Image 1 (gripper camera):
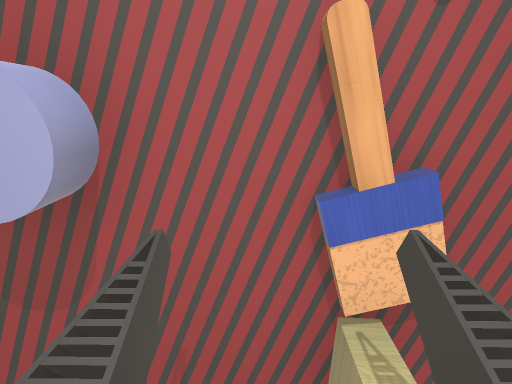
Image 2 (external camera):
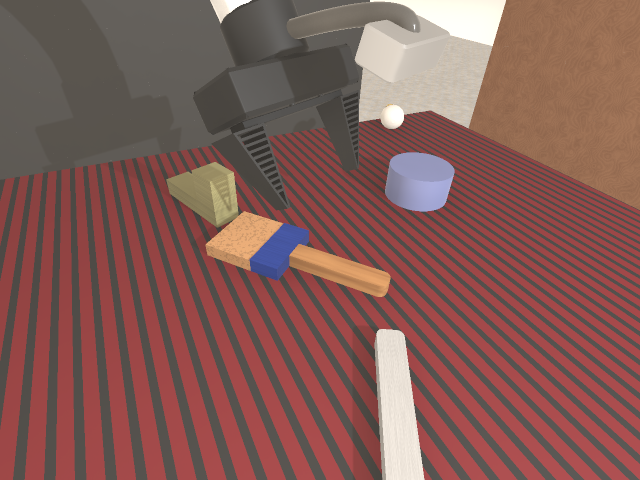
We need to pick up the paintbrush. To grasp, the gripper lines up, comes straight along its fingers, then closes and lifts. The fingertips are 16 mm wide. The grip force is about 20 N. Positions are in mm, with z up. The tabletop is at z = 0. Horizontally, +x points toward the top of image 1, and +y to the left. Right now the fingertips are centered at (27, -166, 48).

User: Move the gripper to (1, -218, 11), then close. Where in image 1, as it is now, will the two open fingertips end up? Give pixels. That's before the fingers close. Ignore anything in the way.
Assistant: (287, 255) and (461, 256)

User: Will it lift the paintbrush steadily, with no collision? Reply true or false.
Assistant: true

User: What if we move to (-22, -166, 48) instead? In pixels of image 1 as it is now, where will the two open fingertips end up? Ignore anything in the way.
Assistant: (176, 342) and (387, 343)

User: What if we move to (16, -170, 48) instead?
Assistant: (180, 265) and (409, 266)

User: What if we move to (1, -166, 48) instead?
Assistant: (172, 297) and (394, 298)

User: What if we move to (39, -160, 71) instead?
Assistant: (124, 236) and (424, 236)
